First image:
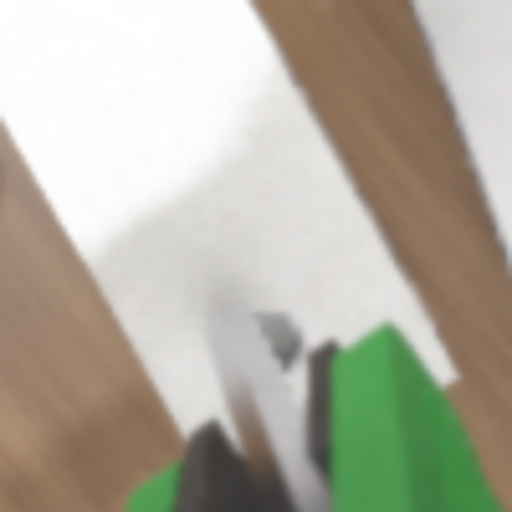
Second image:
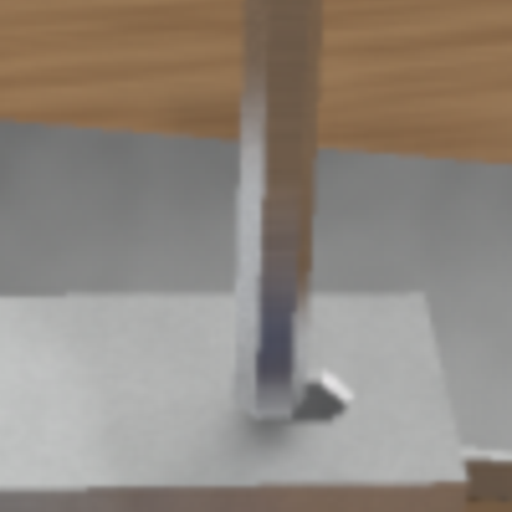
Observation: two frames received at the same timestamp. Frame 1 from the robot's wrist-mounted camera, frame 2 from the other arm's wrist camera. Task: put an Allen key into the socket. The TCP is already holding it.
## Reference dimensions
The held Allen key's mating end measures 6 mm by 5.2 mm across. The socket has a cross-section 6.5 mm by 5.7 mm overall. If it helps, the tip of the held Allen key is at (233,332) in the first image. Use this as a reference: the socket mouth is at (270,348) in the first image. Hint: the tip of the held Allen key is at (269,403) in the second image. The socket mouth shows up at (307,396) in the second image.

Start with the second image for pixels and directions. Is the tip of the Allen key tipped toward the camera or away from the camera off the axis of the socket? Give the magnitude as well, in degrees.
5 degrees toward

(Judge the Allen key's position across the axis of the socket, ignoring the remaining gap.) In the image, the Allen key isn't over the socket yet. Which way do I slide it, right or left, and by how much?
Right, 3.1 mm

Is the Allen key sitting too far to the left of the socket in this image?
Yes

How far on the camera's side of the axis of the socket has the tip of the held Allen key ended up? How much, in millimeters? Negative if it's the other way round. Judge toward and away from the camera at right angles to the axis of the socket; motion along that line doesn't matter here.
2.7

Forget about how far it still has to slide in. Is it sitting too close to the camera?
Yes
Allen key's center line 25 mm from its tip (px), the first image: (258,392)
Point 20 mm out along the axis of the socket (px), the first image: (278,412)
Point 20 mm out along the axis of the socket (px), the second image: (325,195)
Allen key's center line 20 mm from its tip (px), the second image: (277,187)
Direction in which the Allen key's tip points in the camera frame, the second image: [-0.03, 0.80, 0.60]
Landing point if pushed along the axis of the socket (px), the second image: (268,413)
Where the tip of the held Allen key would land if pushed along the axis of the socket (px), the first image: (233,329)
